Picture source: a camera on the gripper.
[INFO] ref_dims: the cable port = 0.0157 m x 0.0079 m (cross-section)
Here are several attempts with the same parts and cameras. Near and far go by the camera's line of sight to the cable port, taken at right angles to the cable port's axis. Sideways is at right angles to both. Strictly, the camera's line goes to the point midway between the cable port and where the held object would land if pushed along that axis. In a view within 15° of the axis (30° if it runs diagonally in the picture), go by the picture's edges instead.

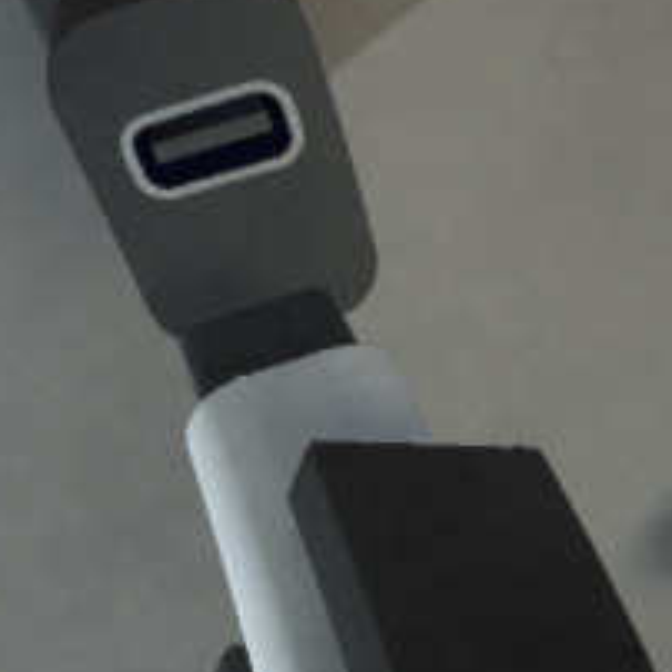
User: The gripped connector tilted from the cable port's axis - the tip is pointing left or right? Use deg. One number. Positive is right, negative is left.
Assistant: -10

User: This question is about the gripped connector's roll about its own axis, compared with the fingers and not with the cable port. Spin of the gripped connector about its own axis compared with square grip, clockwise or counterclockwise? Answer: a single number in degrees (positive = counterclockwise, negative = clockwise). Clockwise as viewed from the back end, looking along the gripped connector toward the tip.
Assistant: 25

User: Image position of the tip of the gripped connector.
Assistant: [259, 333]

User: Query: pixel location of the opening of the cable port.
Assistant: [212, 141]

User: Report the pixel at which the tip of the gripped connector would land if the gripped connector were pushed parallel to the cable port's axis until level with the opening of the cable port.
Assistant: [240, 234]

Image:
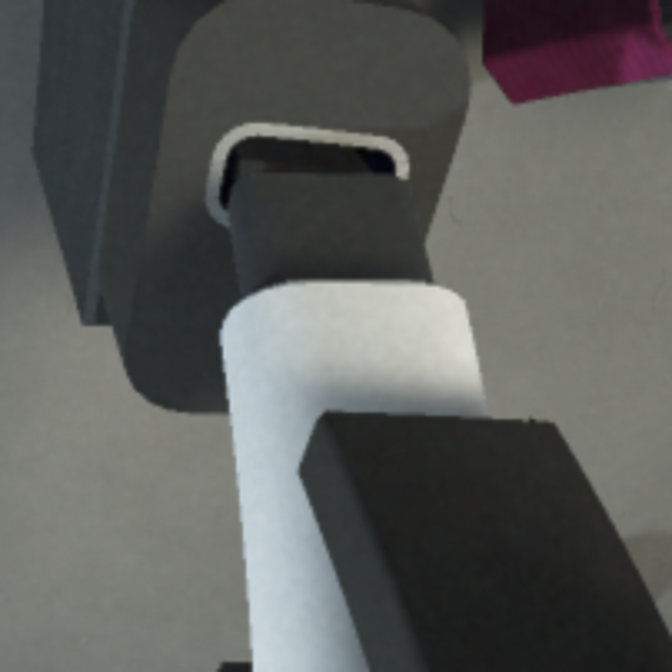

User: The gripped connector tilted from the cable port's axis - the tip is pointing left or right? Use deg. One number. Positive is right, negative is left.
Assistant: 18

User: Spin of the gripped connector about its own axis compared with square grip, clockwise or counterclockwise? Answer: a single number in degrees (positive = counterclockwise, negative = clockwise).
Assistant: 9

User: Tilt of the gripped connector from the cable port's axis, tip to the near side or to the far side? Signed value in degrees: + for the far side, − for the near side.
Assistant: -19

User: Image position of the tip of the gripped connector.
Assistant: [318, 197]

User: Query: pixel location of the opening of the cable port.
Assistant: [309, 182]

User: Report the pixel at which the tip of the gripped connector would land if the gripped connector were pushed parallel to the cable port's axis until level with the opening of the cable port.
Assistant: [309, 184]

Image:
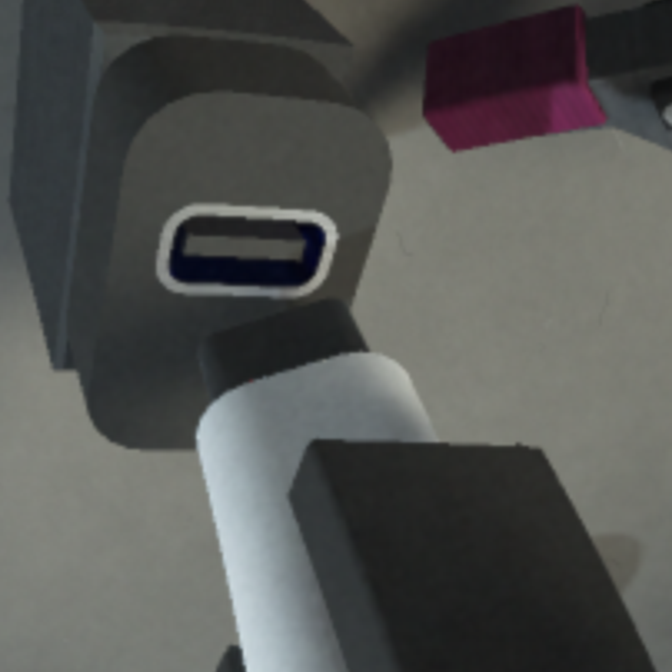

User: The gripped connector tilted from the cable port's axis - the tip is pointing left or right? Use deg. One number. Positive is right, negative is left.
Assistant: 3

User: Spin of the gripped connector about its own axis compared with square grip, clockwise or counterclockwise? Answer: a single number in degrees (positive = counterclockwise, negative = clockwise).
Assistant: 27

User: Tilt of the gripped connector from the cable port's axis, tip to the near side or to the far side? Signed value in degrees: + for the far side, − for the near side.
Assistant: 4

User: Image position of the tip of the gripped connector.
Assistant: [277, 344]

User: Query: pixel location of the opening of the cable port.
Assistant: [248, 252]

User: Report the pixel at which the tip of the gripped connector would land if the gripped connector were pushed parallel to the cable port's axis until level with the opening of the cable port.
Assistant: [255, 300]

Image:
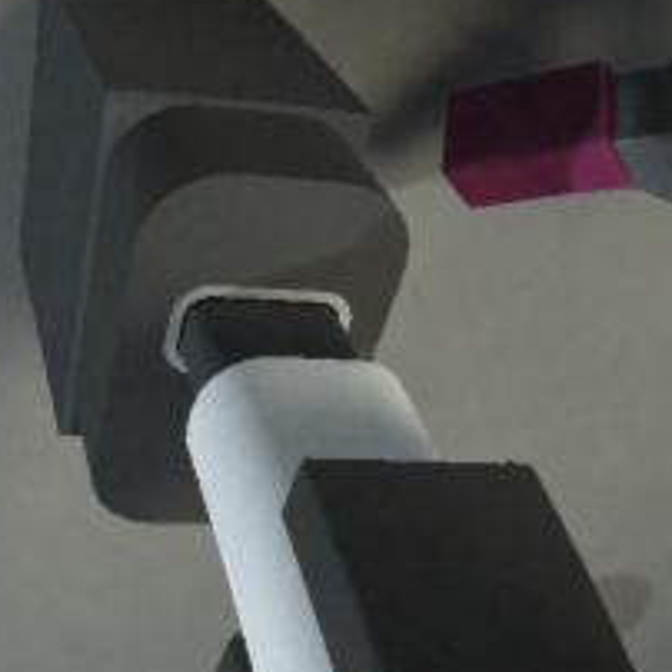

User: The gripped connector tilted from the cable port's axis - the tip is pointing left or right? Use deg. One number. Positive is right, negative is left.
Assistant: 0

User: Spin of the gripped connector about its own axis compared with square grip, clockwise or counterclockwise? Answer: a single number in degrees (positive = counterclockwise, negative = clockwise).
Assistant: 0

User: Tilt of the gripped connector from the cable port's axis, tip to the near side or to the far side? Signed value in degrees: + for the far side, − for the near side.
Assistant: 0

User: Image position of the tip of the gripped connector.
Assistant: [259, 333]

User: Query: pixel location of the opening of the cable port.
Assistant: [259, 332]

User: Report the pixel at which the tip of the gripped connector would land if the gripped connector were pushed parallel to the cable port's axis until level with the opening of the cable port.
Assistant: [259, 332]

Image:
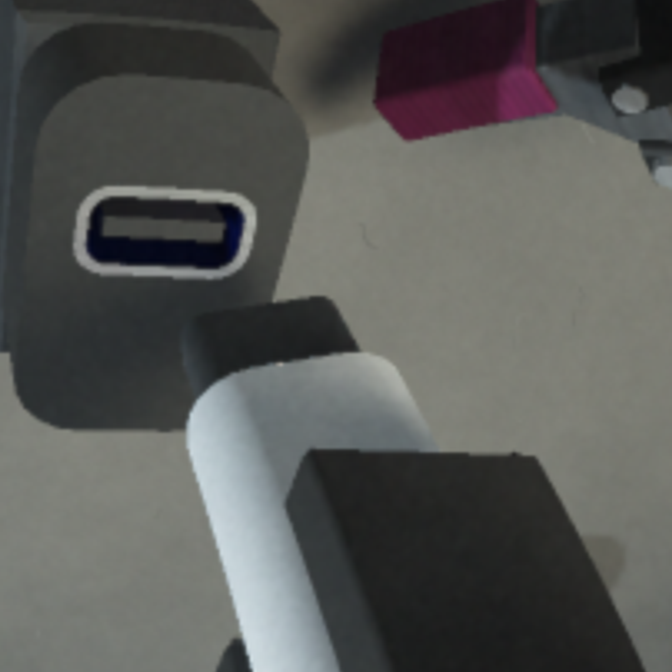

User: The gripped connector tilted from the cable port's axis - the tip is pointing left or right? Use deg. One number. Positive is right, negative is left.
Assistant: 0

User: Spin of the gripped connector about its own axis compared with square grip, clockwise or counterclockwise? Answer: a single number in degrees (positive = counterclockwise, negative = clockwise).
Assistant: 14

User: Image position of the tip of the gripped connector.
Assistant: [259, 334]

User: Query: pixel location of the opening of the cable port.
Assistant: [166, 233]

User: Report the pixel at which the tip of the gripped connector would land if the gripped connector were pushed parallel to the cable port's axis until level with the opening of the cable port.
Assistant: [230, 269]

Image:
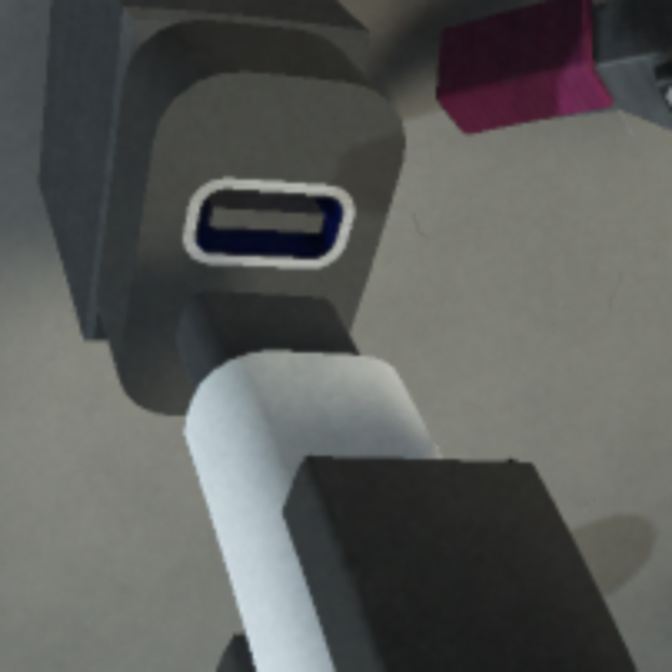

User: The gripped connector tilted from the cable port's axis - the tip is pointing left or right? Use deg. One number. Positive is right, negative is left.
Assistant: 0

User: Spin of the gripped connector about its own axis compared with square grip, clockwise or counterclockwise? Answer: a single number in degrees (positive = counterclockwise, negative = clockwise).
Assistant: -1

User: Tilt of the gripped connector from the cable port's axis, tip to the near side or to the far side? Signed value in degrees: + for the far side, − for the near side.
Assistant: -2

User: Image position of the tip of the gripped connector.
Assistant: [256, 323]

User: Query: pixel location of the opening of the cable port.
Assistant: [270, 224]

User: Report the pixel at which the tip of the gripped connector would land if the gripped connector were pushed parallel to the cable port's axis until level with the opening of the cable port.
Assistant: [219, 248]

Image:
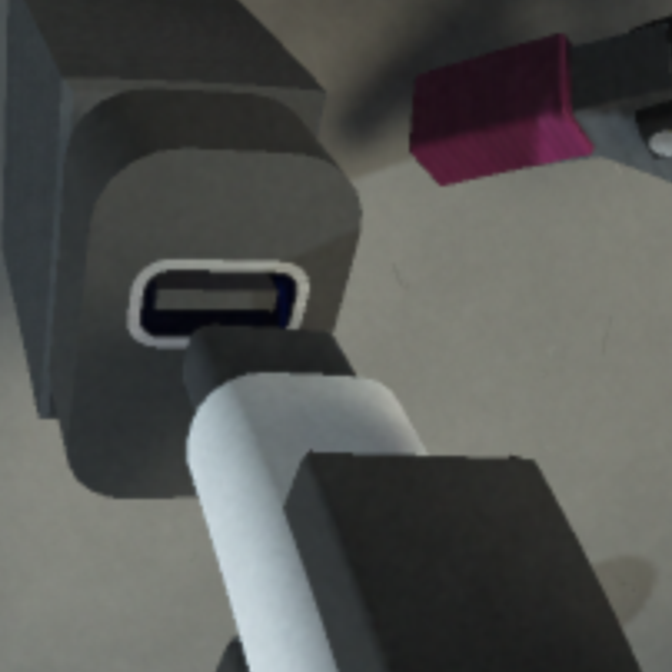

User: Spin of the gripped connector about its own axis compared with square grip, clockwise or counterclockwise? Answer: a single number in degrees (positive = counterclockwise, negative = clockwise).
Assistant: 1

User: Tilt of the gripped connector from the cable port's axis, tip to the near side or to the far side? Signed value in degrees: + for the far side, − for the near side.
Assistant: 4

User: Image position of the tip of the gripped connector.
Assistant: [260, 358]

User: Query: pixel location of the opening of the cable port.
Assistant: [219, 304]

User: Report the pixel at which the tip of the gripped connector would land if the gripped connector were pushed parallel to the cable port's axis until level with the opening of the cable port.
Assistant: [246, 329]

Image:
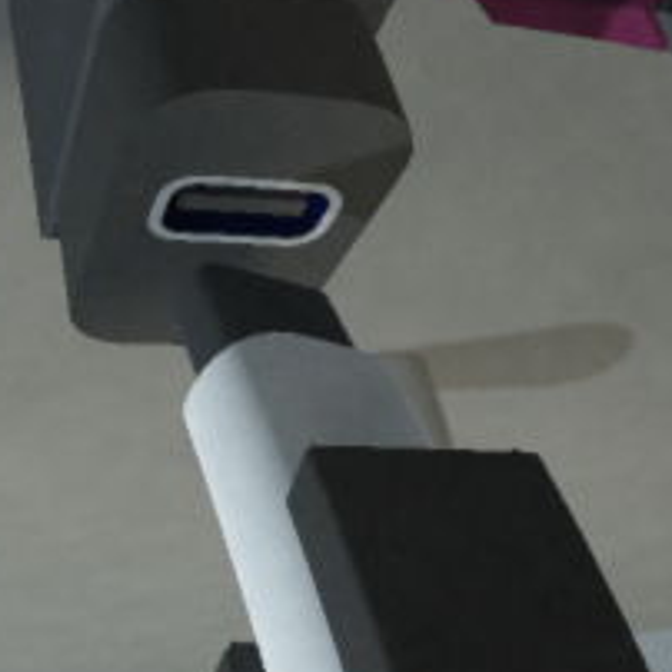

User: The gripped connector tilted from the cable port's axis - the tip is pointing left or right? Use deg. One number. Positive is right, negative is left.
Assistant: -10

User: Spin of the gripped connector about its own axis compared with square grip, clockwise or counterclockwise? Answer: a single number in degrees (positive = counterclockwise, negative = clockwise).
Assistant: -15

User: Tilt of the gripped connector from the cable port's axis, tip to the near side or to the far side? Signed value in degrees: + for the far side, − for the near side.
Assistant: 16

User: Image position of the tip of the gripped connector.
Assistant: [251, 305]

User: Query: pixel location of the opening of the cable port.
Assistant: [246, 211]

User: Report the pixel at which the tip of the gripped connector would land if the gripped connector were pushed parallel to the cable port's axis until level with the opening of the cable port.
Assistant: [235, 230]
